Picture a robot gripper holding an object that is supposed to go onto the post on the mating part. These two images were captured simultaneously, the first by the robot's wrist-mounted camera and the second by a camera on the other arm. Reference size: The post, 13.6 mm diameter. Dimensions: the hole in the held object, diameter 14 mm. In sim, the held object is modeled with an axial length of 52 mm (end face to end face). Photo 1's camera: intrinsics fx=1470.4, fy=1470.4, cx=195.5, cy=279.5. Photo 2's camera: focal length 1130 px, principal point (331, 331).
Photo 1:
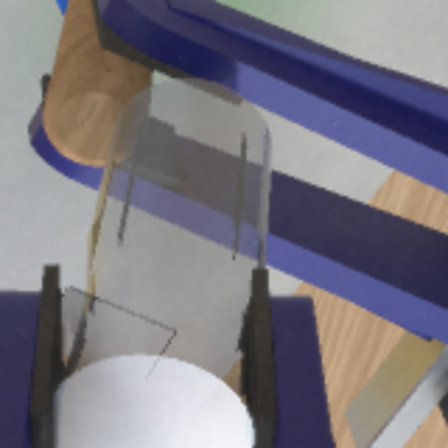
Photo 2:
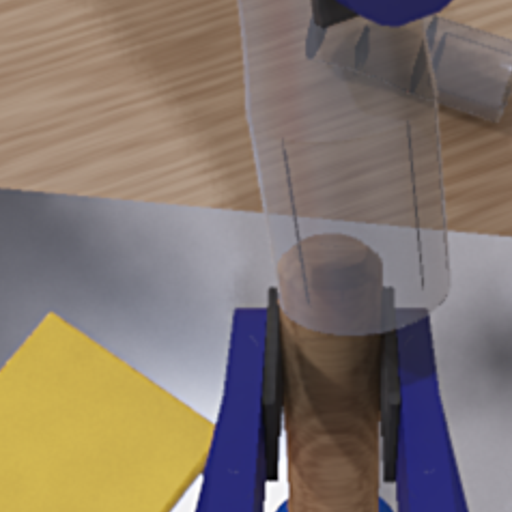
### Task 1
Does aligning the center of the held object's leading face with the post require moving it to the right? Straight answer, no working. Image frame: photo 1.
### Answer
no
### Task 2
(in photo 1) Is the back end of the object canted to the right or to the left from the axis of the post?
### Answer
left
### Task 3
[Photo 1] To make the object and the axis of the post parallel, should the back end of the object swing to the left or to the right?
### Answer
right
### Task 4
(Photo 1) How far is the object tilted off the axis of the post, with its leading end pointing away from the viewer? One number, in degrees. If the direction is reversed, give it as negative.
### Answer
-6
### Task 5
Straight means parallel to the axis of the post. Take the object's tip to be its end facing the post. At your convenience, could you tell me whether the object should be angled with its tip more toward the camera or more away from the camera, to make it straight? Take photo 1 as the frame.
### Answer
Away
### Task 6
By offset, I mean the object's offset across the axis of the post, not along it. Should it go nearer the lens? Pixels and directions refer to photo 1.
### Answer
Yes
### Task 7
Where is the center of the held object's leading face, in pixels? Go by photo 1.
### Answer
(191, 147)
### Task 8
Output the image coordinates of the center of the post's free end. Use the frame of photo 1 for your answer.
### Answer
(94, 126)
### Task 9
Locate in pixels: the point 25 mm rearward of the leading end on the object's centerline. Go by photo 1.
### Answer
(174, 267)
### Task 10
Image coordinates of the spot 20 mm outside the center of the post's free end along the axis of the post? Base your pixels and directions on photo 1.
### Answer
(81, 205)
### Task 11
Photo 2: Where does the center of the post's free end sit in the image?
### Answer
(330, 250)
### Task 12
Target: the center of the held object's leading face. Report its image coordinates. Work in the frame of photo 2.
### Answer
(364, 289)
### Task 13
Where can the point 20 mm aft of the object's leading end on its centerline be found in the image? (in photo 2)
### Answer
(345, 132)
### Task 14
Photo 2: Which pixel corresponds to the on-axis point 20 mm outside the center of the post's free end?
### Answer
(328, 102)
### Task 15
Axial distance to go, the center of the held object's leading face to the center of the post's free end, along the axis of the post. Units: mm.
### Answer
1 mm
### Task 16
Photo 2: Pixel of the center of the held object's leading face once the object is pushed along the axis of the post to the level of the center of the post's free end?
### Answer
(364, 298)
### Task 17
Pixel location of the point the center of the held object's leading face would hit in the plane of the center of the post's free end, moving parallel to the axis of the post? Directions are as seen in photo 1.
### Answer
(192, 142)
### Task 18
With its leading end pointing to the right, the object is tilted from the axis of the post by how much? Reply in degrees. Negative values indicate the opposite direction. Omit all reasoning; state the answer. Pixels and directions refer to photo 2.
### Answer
6
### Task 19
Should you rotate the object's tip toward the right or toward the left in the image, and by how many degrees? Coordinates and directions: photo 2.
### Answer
Toward the left, 6°
